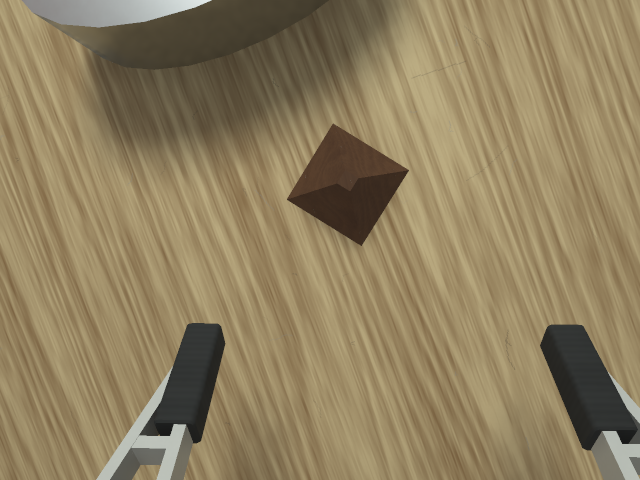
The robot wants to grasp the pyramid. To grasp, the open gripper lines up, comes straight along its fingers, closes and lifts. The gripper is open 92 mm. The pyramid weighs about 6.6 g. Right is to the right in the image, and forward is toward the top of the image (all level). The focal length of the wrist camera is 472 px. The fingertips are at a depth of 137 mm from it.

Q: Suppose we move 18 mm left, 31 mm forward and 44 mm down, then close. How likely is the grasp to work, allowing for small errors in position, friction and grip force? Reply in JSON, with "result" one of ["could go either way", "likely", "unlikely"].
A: {"result": "unlikely"}
